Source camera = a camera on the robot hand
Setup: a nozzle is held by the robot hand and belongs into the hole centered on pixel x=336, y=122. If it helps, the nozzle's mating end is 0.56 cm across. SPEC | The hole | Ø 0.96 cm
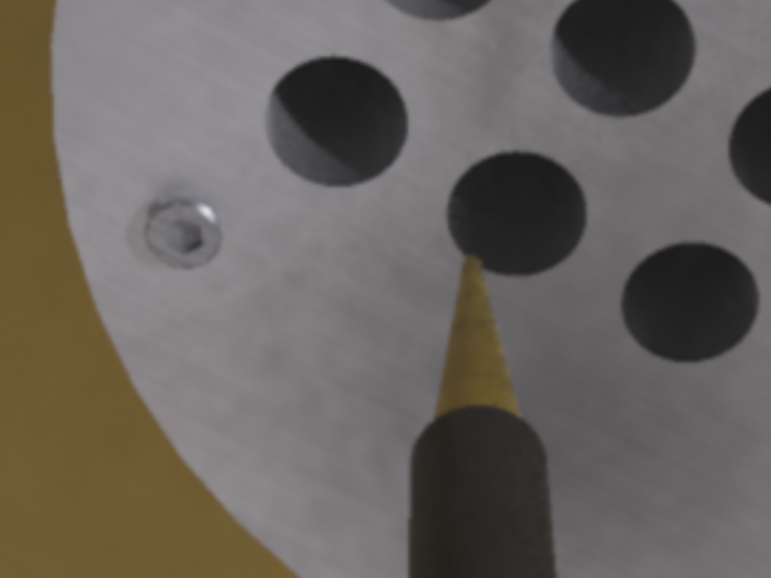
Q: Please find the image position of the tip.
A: (471, 263)
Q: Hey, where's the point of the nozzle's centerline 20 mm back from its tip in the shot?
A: (476, 406)
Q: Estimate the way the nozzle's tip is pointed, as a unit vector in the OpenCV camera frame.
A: [-0.02, -0.47, 0.88]
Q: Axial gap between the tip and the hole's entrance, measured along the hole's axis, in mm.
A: 10.6 mm
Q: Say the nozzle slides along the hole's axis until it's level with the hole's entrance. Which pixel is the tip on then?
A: (472, 189)
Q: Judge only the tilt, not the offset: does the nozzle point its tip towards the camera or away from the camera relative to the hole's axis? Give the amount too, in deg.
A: Away, 4°
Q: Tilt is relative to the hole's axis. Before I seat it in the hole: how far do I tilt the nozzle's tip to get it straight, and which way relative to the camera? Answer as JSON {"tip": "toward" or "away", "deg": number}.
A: {"tip": "toward", "deg": 4}
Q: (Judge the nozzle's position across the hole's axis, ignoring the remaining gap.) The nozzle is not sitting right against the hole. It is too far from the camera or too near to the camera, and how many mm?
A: Too far from the camera, by 4.2 mm.
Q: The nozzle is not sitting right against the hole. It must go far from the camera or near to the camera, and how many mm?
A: Near to the camera, by 4.2 mm.
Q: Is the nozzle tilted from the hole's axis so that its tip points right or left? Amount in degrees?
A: Left, 1°
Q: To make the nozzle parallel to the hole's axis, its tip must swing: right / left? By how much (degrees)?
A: Right, 1°
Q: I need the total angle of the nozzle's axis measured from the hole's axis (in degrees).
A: 4°
